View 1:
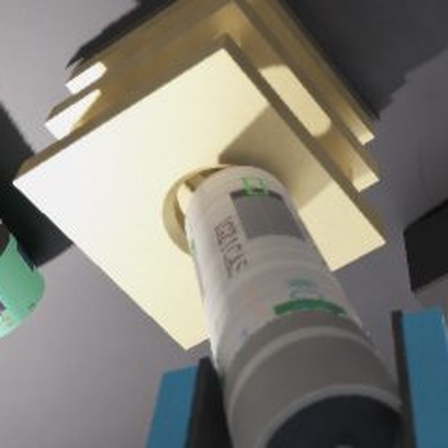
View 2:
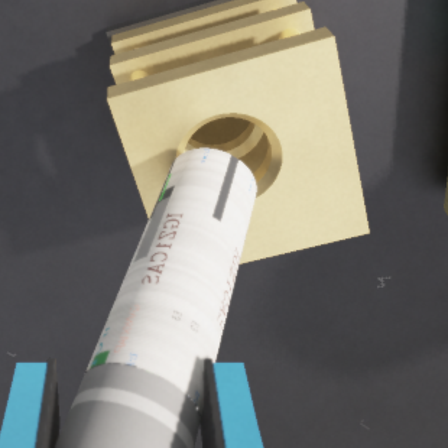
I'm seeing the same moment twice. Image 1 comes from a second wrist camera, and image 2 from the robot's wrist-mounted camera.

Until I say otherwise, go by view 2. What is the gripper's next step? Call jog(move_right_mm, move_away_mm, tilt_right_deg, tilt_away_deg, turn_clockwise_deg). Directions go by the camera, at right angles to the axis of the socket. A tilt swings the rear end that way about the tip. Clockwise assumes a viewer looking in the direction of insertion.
jog(4.4, -1.4, 21, -6, 0)
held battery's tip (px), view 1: (238, 216)
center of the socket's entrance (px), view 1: (225, 216)
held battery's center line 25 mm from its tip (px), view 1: (264, 283)
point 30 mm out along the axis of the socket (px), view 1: (204, 351)
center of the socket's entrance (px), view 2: (228, 161)
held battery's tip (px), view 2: (212, 181)
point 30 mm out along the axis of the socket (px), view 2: (253, 249)
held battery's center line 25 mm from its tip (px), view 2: (182, 274)
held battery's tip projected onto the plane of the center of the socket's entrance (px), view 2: (210, 171)
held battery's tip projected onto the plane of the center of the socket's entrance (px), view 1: (240, 200)
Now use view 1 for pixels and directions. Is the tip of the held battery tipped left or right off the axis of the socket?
left
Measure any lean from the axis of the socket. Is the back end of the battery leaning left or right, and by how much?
Right, 11°
